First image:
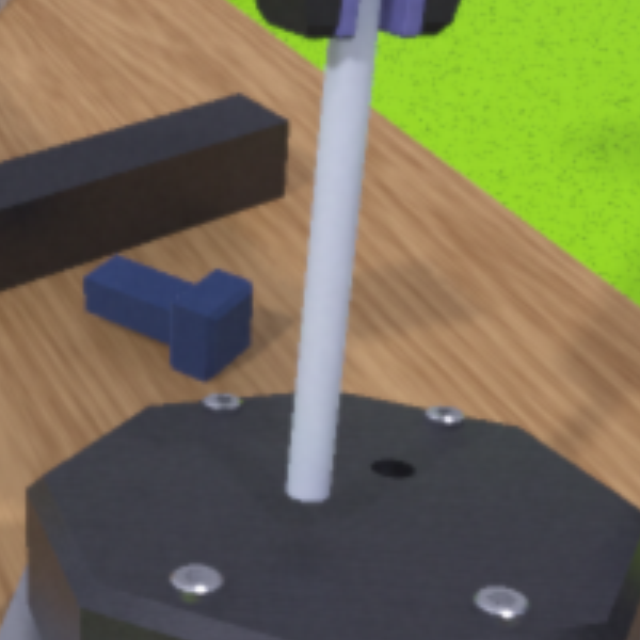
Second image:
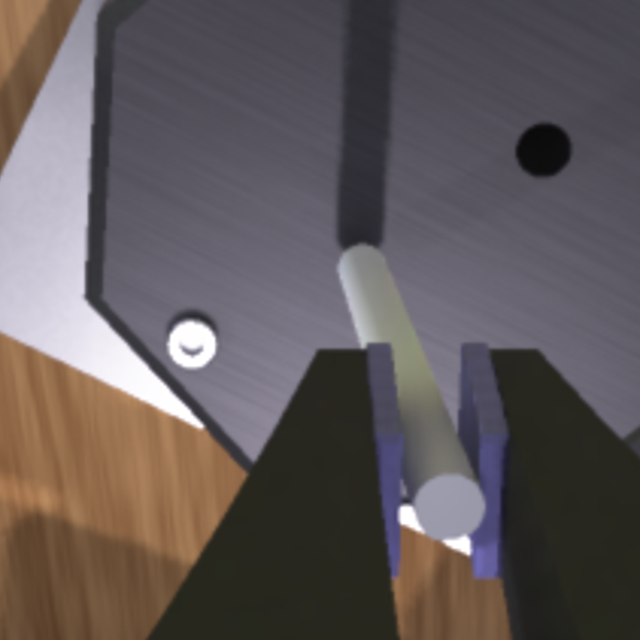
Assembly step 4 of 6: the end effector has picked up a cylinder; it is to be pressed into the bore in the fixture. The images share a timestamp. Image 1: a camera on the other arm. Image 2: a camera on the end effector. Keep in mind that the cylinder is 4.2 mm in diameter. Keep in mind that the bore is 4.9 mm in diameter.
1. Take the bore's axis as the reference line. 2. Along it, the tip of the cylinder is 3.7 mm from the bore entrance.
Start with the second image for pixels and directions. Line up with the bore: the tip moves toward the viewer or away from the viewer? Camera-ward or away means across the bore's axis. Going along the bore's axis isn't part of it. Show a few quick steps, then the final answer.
The second image: tip at [362, 267], bore at [543, 150]
The first image: tip at [307, 493], bore at [392, 468]
Let g be the gap along the axis, d the offset away from the second image's camera, and s the offset to the right in the second image
s ≈ -17.9 mm
In the second image it looks 1.3 mm out along the axis: 0.26 g + 0.95 d + 0.2 s = 1.3
In the first image it looks -3.3 mm out along the axis: 0.92 g - 0.25 d + 0.32 s = -3.3
Solving: g = 3.8 mm, d = 4.1 mm
=> toward
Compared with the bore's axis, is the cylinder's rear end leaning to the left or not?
no
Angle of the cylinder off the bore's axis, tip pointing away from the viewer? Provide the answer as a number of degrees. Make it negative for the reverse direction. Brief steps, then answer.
Tip at [362, 267]
50 mm back along its center line: [431, 458]
If it were straight, that would be at [391, 498]
The difference has a component of 25.5 px toward the viewer
At about 14.81 px/mm, that's 25.5 / 14.81 = 1.7 mm
Its rear end leans asin(1.7 / 50) = 2° that way, so its tip points away from the viewer
=> 2
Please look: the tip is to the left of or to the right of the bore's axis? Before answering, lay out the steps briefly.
Tip at [362, 267], bore at [543, 150]
Gap along the axis ≈ 3.7 mm
Pushed straight in, it lands at [360, 255]
Its miss has a component of 205.9 px to the left
Scale that way ≈ 11.48 px/mm
Offset = 205.9 / 11.48 = 17.9 mm
=> left
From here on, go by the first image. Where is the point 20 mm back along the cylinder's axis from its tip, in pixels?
[327, 291]
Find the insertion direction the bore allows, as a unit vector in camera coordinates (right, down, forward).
[-0.01, 0.92, 0.40]
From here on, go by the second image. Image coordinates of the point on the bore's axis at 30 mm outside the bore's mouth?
[595, 246]
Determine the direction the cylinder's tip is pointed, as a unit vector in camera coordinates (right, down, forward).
[-0.05, -0.32, 0.95]
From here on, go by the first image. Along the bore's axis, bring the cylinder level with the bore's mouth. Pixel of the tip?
[305, 527]
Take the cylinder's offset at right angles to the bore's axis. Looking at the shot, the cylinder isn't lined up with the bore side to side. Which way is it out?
Left
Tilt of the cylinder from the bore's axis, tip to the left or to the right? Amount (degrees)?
1° left
